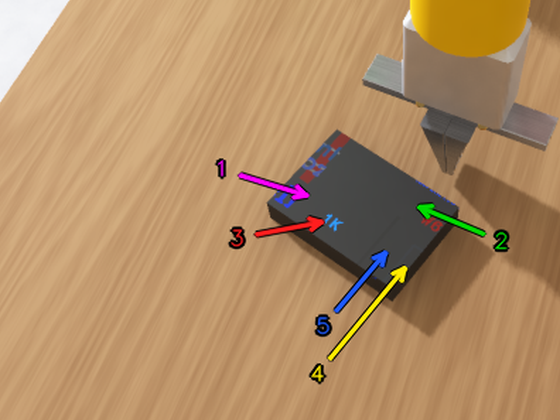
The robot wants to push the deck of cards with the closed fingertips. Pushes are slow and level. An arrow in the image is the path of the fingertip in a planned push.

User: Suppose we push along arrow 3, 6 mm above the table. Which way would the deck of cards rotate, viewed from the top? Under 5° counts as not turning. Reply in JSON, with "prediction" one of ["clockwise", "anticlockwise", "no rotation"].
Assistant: {"prediction": "clockwise"}
